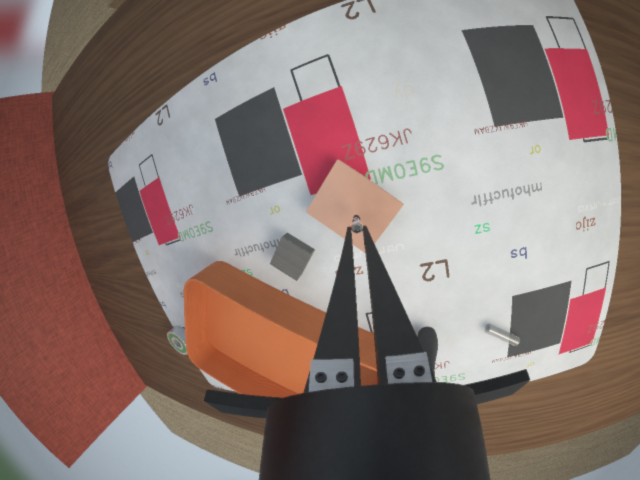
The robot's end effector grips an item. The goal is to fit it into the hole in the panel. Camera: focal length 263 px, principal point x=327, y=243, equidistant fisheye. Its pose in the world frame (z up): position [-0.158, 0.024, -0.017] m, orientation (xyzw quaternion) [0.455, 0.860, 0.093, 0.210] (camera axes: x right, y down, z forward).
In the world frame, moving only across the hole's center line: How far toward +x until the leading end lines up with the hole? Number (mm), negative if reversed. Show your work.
Move to the right ≈ -1.3 mm, along [-0.52, 0.86, 0.00]
Move toward the bottom of the picture ≈ 1.4 mm, along [0.86, 0.52, 0.00]
x: -1.3 × -0.52 + 1.4 × 0.86 = 1.9 mm
Final answer: 1.9

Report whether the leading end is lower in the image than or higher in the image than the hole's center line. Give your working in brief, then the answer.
Leading end at x=355, y=220, hole at x=356, y=218
Gap along the axis ≈ 9.2 mm
Pushed straight in, it lands at x=357, y=217
Its miss has a component of 1.8 px toward the top of the picture
Scale that way ≈ 1.25 px/mm
Offset = 1.8 / 1.25 = 1.4 mm
Final answer: Higher

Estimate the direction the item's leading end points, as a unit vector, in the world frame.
[0.15, -0.17, -0.98]

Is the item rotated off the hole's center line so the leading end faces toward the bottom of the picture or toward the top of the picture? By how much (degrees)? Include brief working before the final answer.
Leading end at x=355, y=220
20 mm back along its center line: x=357, y=227
If it were straight, that would be at x=350, y=228
The difference has a component of 1.2 px toward the top of the picture
At about 1.43 px/mm, that's 1.2 / 1.43 = 0.8 mm
Its tail end leans asin(0.8 / 20) = 2° that way, so its leading end points toward the bottom of the picture
Final answer: Down, 2°

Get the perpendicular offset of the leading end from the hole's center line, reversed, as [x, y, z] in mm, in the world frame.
[1.9, -0.3, 0.0]

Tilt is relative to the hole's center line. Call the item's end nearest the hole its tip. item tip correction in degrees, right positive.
13
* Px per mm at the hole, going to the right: 1.3
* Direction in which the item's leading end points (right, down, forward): [0.06, -0.33, 0.94]
